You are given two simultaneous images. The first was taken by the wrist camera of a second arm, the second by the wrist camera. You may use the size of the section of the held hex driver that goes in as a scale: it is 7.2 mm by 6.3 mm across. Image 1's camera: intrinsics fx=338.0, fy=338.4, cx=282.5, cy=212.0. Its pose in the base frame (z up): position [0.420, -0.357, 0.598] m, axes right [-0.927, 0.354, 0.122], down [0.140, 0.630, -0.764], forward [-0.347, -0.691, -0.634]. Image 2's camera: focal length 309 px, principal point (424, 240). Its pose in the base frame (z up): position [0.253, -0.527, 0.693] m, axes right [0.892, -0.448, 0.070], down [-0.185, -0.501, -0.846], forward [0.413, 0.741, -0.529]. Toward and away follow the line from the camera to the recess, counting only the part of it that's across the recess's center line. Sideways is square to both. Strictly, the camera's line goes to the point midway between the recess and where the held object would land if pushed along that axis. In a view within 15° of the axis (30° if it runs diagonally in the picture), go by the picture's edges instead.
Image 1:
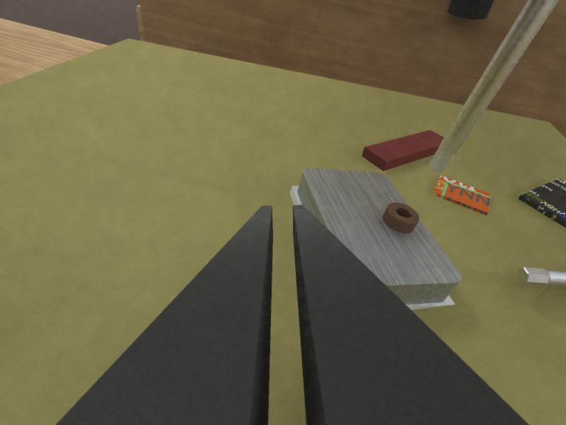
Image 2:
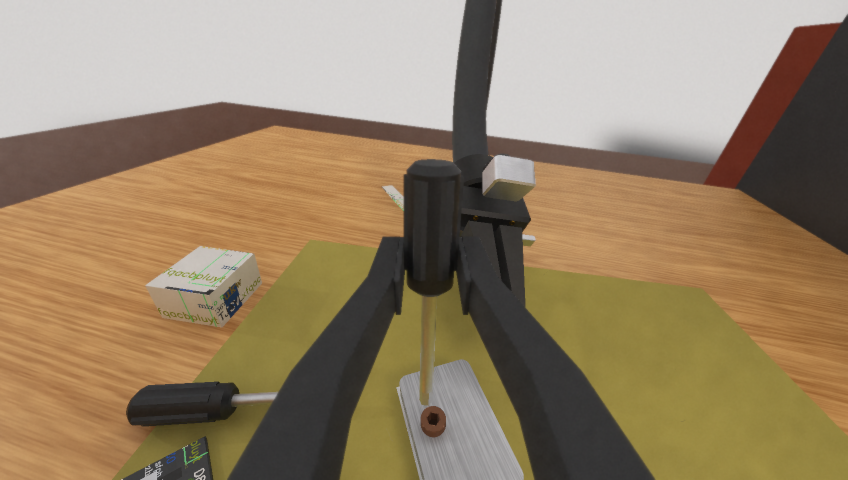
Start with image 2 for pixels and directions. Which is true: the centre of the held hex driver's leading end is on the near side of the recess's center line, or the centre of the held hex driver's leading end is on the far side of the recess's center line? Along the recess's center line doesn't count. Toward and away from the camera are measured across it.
near side

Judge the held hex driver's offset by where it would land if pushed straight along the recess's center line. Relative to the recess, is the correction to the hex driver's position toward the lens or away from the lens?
Away from the lens

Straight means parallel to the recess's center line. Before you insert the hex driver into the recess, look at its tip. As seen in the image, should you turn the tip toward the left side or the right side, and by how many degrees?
The right side, 1.6 degrees

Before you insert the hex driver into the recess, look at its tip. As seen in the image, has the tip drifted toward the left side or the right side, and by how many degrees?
The left side, 1.6 degrees

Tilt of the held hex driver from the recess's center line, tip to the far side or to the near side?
near side

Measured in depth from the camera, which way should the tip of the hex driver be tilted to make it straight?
Away from the camera

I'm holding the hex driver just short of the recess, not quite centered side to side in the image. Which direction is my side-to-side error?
Leftward.

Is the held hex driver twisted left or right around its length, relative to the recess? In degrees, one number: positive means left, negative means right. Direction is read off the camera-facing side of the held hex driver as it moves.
-5.8

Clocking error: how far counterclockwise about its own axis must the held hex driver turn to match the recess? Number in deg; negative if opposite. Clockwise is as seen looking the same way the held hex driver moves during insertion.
-5.8
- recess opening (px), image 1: (403, 212)
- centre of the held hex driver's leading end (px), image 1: (436, 167)
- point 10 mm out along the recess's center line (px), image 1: (413, 194)
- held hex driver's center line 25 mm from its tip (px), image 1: (468, 116)
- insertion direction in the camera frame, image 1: [-0.20, 0.76, 0.61]
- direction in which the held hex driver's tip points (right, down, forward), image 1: [-0.15, 0.66, 0.73]
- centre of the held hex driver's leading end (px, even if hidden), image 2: (425, 400)
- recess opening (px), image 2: (433, 418)
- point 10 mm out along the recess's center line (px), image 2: (433, 409)
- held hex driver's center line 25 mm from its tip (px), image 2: (426, 366)
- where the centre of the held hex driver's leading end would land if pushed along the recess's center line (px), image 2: (426, 422)
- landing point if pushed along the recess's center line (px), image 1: (411, 210)
